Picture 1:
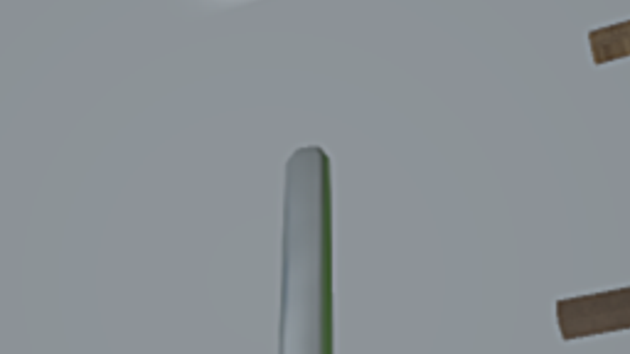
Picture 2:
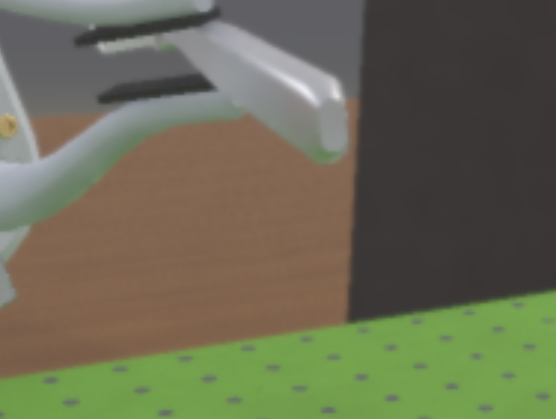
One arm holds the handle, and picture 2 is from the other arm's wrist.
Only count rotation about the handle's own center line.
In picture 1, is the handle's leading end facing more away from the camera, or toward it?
away
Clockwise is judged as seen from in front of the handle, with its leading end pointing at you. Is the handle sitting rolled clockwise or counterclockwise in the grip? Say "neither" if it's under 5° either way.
clockwise
